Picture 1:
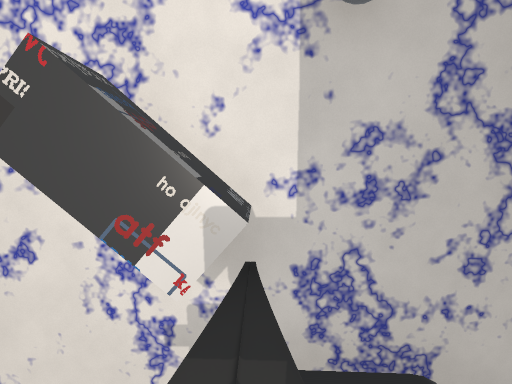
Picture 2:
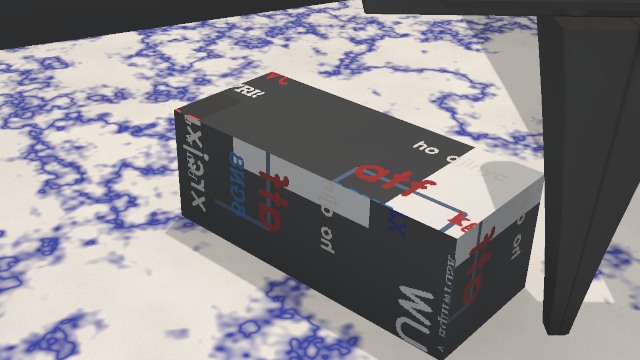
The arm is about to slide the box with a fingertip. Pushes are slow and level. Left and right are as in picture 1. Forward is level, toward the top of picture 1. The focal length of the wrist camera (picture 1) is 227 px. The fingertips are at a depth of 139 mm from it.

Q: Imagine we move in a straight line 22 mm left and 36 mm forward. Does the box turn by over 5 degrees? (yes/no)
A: yes

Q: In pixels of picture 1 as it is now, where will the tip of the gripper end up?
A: (213, 206)

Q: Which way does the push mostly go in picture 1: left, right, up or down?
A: up
